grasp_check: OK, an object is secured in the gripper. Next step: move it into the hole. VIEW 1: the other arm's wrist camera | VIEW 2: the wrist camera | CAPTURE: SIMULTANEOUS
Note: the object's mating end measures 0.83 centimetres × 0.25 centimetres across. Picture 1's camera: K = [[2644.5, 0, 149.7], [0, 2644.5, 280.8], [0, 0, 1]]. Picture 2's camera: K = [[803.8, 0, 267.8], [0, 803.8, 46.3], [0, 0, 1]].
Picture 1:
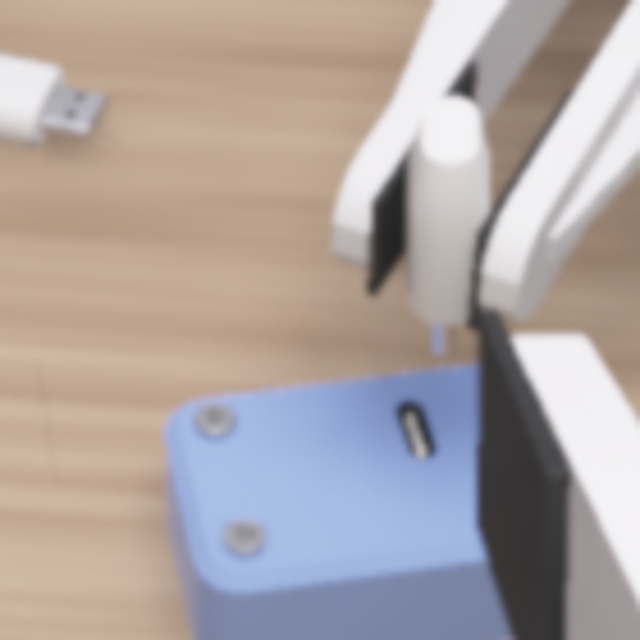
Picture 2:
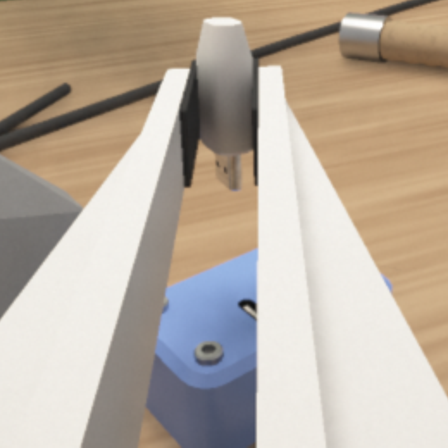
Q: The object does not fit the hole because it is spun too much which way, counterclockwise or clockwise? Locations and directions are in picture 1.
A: clockwise
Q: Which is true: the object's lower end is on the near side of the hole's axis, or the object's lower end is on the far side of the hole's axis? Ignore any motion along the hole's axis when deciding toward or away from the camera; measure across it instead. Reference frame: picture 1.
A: Near side
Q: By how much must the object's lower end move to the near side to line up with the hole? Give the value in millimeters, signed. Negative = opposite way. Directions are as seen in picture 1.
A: -6.3
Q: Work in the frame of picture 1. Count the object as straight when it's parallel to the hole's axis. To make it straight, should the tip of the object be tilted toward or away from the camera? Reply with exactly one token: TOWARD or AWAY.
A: TOWARD
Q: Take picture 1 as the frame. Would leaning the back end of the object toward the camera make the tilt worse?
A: Yes
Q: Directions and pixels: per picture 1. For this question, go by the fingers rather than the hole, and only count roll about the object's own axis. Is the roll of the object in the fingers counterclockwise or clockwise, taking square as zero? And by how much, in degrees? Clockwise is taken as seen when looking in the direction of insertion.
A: 24 degrees counterclockwise
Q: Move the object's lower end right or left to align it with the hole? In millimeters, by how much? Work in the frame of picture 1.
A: 2.1 mm left
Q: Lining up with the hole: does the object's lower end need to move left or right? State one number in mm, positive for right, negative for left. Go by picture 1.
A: -2.1
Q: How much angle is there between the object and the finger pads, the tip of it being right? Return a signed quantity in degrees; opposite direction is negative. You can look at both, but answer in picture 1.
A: 0
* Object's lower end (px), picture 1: [444, 325]
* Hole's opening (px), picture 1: [416, 430]
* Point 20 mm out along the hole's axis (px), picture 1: [426, 299]
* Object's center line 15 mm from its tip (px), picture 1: [447, 228]
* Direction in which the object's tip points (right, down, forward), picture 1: [0.07, 0.65, 0.76]
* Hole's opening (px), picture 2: [256, 311]
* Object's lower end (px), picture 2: [229, 183]
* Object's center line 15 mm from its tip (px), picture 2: [225, 101]
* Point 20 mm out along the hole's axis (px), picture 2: [252, 211]
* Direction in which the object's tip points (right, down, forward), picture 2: [0.03, 0.98, 0.19]
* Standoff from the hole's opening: 22.7 mm
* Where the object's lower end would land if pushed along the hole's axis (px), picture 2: [233, 294]
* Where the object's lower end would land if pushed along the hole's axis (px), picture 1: [431, 474]
